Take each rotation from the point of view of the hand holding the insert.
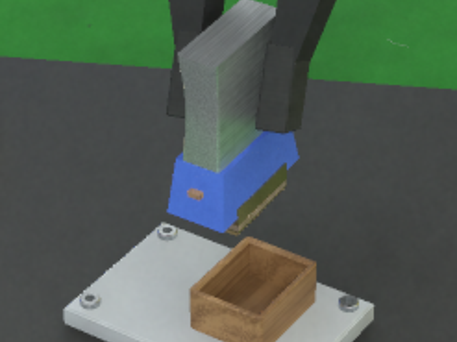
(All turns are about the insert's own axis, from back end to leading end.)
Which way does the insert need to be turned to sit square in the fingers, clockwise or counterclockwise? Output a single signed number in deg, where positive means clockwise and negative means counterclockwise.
-17
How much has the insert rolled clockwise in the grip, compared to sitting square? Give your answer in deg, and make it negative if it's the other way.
17
